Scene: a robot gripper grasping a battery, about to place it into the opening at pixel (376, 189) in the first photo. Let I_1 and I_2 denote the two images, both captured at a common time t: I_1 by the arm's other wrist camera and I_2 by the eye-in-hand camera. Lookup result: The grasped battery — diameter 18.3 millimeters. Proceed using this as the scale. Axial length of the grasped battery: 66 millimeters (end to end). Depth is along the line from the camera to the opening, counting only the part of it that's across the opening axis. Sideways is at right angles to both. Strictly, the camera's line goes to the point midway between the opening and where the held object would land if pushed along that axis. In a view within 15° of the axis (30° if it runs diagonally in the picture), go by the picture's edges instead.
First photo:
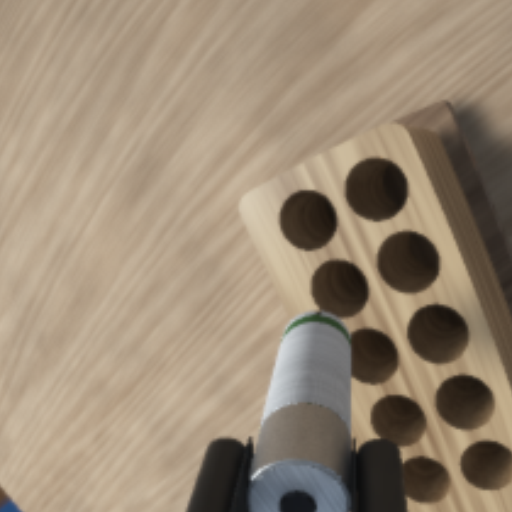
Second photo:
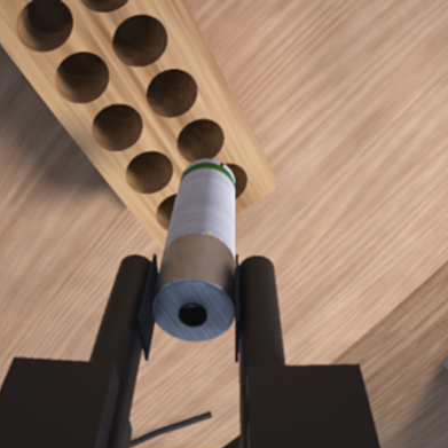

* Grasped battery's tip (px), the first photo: [316, 342]
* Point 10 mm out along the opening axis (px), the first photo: [366, 191]
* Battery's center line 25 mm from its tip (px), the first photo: [311, 388]
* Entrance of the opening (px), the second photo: [178, 212]
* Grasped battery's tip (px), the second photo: [207, 183]
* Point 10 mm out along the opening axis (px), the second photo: [183, 224]
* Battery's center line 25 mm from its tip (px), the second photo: [203, 220]
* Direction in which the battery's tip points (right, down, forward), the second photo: [-0.02, -0.60, 0.80]
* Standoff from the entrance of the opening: 41.3 mm
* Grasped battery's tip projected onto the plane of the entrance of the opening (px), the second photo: [180, 136]
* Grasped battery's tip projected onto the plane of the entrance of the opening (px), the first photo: [363, 302]
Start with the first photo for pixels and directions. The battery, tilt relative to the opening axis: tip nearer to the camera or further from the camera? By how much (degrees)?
13.4° further
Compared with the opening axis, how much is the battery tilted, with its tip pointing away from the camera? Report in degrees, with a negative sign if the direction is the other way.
+13.4
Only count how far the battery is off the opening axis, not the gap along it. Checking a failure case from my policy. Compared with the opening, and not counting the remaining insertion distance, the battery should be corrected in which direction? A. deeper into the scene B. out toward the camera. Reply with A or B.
B
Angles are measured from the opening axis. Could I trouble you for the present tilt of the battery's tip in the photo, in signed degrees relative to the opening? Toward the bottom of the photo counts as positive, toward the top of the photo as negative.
-14.0°
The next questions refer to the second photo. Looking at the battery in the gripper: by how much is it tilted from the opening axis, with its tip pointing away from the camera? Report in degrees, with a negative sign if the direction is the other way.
+11.1
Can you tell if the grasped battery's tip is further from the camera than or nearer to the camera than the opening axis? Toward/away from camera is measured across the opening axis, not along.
Nearer
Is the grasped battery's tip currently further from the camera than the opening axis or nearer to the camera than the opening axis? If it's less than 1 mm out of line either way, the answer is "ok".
Nearer
